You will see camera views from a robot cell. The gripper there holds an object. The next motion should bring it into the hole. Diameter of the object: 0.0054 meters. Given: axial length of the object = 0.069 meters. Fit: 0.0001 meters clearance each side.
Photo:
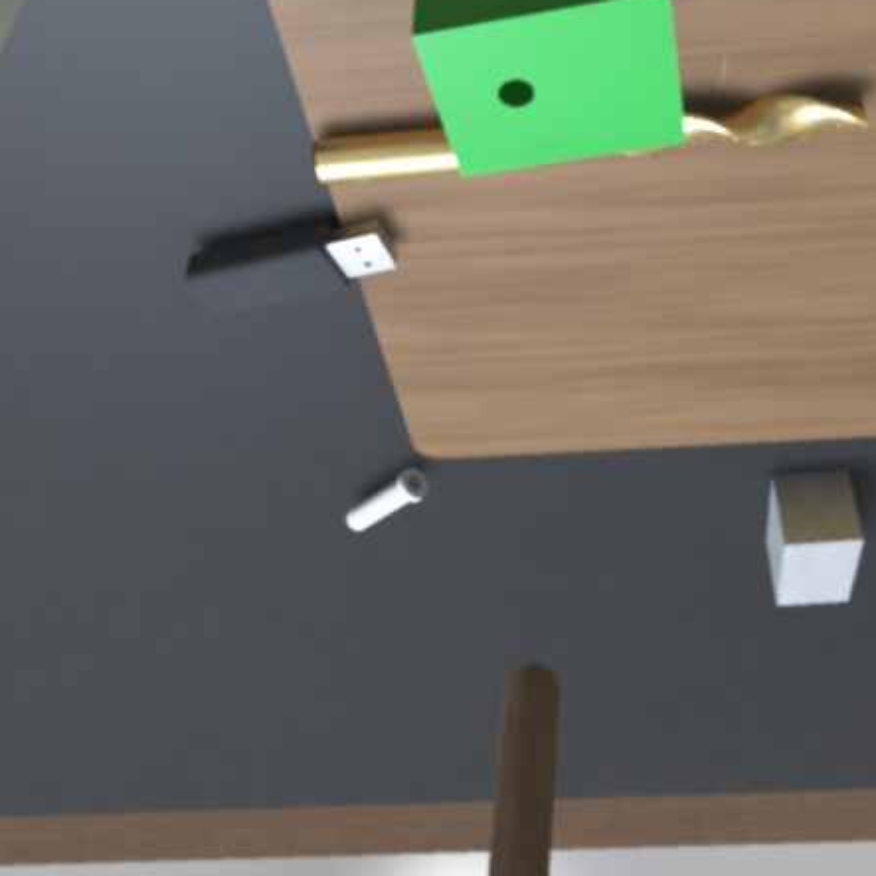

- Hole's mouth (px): (516, 93)
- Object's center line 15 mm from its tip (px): (521, 836)
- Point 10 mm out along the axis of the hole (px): (517, 140)
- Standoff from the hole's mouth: 86.6 mm
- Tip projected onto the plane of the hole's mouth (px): (520, 69)
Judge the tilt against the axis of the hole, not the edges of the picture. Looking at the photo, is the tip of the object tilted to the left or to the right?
To the right.
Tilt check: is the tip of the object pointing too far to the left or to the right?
right
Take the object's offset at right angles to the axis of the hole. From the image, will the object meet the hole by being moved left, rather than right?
Yes
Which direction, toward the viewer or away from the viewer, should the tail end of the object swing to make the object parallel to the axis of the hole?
Toward
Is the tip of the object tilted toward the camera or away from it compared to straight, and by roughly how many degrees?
Toward the camera, 6°
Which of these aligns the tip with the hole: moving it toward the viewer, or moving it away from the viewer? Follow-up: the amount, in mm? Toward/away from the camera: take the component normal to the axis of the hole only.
Away, 4.6 mm
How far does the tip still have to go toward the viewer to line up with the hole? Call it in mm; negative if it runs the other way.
-4.6
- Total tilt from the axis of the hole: 8 degrees
